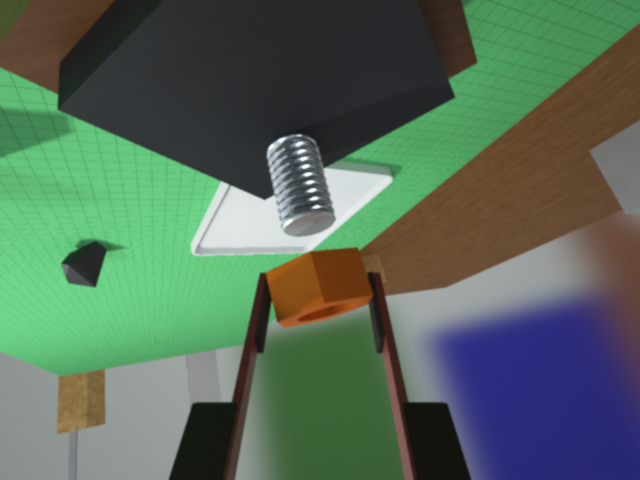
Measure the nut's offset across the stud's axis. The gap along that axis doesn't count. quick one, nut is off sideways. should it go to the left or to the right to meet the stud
to the right
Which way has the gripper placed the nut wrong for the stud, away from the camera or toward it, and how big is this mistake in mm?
Away from the camera, 10.6 mm.
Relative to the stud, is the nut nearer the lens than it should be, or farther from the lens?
Farther
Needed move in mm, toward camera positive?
10.6 mm
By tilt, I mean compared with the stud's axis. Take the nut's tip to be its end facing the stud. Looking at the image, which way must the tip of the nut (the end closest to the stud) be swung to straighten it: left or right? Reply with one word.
right
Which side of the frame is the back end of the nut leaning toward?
Right
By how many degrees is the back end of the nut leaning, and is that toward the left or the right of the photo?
3°, toward the right.
